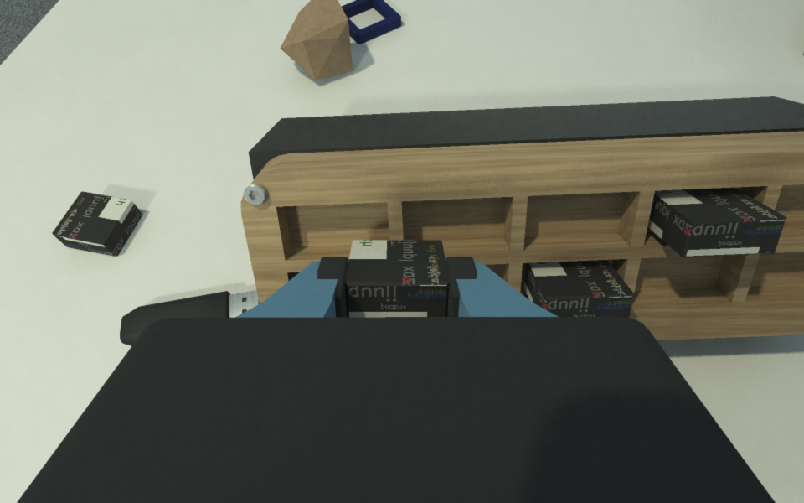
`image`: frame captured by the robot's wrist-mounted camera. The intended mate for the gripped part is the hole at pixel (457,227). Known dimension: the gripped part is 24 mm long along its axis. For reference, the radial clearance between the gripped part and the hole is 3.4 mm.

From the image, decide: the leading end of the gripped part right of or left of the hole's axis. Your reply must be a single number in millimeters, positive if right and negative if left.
-18.2
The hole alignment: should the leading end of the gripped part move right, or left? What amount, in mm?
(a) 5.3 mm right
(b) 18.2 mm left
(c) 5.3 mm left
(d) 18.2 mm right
d
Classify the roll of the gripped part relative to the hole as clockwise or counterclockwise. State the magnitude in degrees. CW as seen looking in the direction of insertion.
clockwise, 3°
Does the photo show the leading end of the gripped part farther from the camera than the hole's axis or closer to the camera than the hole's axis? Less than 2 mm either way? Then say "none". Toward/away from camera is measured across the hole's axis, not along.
farther
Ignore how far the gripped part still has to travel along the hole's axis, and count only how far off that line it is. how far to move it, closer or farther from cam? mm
closer, 3.4 mm
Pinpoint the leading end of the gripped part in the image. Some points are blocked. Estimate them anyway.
(397, 256)
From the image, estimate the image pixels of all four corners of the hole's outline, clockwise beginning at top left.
(401, 201), (513, 196), (509, 251), (404, 256)
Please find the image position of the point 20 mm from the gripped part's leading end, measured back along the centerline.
(397, 293)
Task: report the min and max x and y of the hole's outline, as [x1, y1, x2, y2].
[401, 196, 513, 256]
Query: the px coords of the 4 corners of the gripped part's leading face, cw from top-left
(355, 241), (439, 241), (437, 270), (356, 270)
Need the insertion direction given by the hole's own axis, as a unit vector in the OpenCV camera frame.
[-0.01, -0.45, 0.89]
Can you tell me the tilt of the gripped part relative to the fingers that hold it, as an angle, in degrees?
1°
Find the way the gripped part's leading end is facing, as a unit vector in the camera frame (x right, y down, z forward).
[-0.01, -0.46, 0.89]
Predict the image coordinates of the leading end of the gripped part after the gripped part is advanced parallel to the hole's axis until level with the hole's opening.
(397, 245)
